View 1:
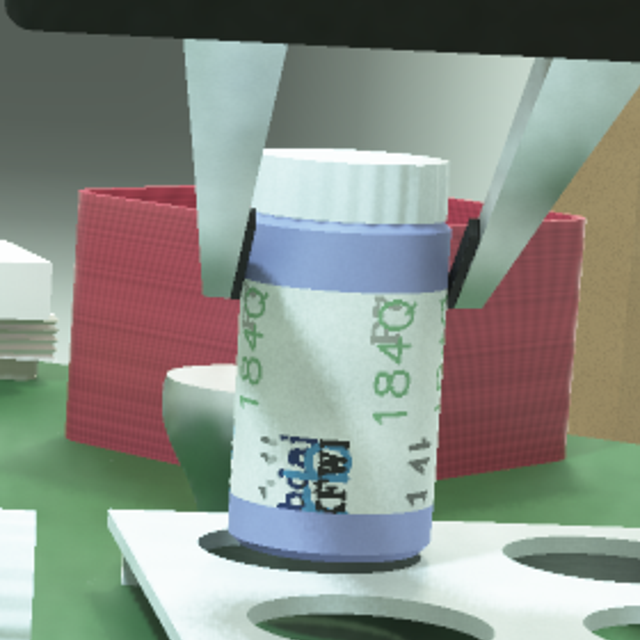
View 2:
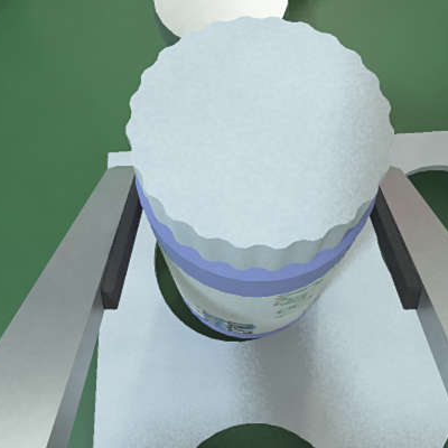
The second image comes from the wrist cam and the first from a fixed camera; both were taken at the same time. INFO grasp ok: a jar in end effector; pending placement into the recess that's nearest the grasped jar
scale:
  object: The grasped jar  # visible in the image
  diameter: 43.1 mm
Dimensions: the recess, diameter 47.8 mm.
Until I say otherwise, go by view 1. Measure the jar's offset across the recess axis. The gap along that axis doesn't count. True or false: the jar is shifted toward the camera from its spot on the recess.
True

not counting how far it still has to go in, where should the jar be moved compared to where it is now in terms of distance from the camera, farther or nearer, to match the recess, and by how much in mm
farther, 1.4 mm

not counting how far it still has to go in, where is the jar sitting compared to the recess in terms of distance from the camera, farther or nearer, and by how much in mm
nearer, 1.4 mm

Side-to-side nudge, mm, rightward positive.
-4.0 mm

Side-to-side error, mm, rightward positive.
4.0 mm

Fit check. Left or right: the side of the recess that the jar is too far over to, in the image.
Right
